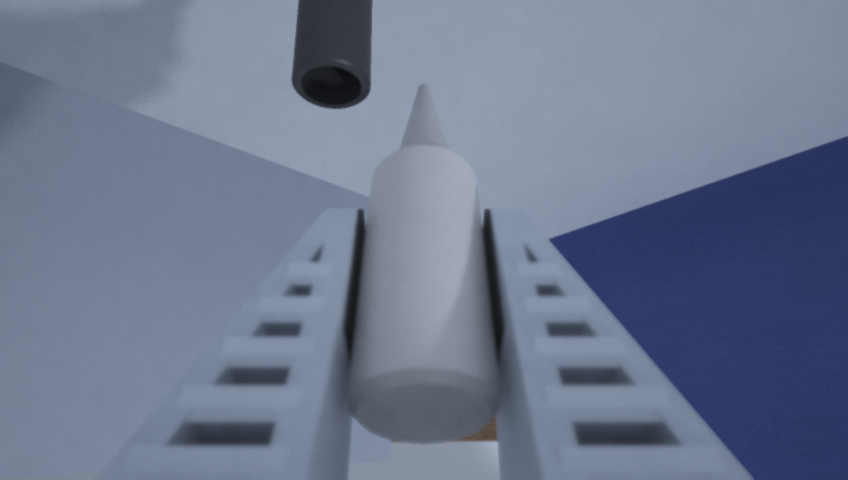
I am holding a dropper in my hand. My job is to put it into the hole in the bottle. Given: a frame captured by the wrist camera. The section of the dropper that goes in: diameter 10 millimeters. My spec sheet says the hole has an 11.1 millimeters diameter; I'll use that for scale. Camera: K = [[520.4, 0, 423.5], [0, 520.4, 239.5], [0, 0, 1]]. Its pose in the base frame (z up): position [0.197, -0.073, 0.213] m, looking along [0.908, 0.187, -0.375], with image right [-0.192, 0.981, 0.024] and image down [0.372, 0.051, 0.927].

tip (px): (423, 88)
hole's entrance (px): (331, 86)
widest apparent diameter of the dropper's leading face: 11 px
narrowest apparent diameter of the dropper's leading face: 10 px
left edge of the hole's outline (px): (301, 85)
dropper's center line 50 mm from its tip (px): (423, 315)
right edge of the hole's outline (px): (361, 87)
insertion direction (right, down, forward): [-0.02, -0.93, 0.37]
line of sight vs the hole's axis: 52°
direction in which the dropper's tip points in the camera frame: [0.00, -0.72, 0.69]
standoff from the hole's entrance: 1.9 mm
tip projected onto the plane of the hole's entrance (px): (423, 80)

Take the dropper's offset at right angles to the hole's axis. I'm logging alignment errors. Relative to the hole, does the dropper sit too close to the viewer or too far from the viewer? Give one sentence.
It sits too close to the viewer.

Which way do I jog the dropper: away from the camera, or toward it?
away

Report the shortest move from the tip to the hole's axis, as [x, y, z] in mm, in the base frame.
[4.6, -16.5, 0.0]

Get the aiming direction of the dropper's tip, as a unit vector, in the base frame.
[0.36, 0.09, -0.93]

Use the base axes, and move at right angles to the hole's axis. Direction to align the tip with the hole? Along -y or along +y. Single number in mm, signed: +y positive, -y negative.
-16.5

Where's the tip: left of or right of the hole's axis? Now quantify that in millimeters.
right, 16.8 mm

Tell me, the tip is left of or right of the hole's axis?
right

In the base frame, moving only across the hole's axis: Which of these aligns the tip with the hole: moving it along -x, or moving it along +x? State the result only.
+x

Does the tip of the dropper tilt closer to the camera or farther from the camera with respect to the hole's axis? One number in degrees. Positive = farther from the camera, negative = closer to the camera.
21

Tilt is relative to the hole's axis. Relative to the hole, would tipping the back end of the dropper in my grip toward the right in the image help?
Yes
